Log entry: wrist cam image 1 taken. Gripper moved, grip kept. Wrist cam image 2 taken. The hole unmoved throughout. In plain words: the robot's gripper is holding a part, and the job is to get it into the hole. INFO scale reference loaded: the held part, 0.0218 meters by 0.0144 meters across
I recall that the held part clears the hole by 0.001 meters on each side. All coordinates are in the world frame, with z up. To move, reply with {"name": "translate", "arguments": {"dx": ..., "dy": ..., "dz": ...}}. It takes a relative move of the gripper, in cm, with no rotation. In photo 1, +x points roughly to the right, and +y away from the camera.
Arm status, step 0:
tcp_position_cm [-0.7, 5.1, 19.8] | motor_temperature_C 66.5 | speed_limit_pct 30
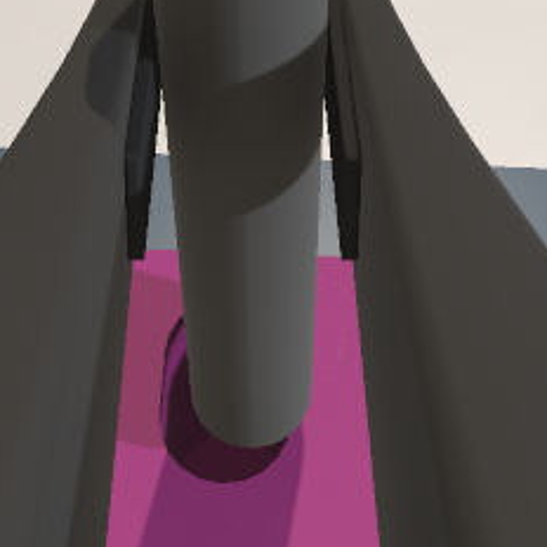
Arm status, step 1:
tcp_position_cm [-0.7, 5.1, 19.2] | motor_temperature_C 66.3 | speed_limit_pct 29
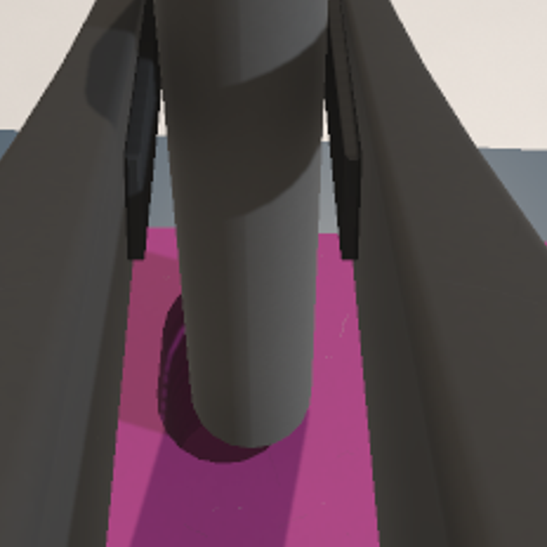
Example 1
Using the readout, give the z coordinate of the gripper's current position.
19.2 cm
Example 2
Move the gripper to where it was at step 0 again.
{"name": "translate", "arguments": {"dx": 0.0, "dy": 0.0, "dz": 0.6}}
